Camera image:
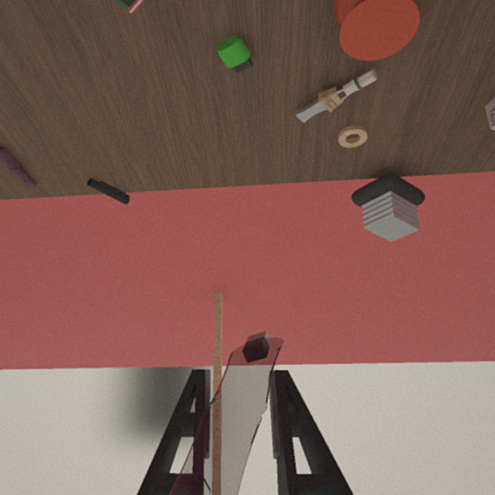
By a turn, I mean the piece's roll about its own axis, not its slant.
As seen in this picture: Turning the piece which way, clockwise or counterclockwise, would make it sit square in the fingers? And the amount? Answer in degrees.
Clockwise, 26 deg
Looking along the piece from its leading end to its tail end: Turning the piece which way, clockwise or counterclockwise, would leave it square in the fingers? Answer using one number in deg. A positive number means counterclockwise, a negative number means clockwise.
26
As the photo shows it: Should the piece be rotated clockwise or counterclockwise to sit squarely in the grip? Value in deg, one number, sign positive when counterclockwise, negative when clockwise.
-26
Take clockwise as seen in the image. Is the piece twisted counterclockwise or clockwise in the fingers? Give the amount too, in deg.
Counterclockwise, 26 deg
